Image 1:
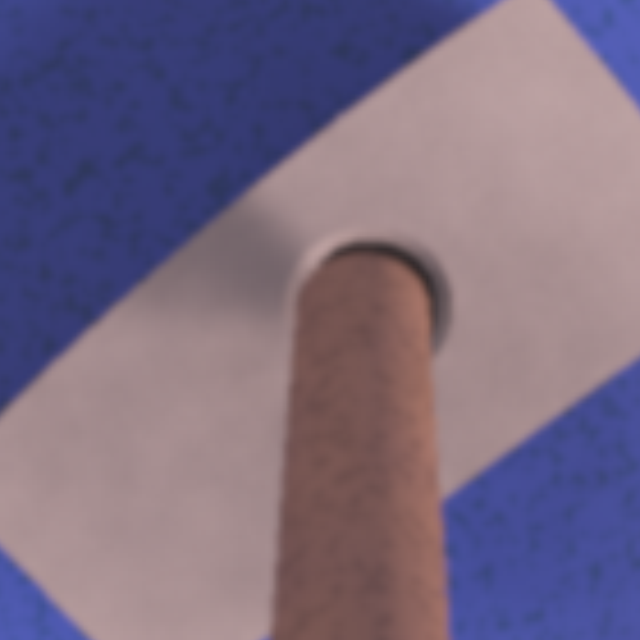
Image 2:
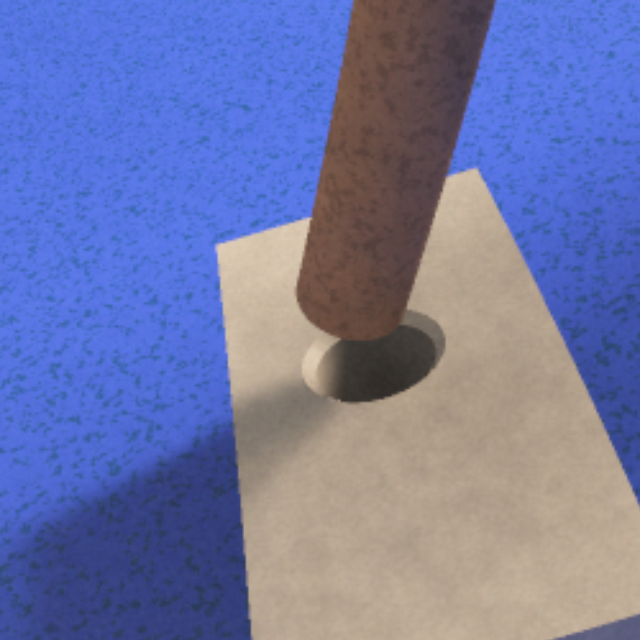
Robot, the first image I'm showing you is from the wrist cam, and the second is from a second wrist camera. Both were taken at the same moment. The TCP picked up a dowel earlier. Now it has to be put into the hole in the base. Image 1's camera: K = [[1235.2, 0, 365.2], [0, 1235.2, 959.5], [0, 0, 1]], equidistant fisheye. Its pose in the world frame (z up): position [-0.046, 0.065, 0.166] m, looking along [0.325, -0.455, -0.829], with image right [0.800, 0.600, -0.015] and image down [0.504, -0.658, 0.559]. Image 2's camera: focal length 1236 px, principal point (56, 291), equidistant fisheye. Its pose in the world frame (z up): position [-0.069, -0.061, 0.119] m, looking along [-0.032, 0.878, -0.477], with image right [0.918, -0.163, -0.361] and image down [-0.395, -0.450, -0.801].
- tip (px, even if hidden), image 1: (361, 306)
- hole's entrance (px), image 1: (369, 307)
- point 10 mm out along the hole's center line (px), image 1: (367, 313)
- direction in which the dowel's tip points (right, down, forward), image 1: [0.00, -0.88, 0.48]
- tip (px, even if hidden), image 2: (350, 301)
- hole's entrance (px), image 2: (373, 353)
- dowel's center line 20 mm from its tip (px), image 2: (382, 175)
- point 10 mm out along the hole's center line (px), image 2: (354, 286)
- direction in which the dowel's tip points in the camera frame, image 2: [0.00, 0.66, 0.75]
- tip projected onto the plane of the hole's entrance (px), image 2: (366, 356)
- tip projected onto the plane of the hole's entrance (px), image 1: (363, 301)
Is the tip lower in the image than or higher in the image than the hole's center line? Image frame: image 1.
higher
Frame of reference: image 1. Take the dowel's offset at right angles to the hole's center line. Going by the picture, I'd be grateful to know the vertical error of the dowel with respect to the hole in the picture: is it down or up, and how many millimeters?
Up, 0.6 mm
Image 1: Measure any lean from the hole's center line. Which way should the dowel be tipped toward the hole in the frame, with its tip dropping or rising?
dropping
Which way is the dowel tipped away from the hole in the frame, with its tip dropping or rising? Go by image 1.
rising
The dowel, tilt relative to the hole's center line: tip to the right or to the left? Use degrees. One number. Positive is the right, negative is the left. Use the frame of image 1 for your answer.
-1
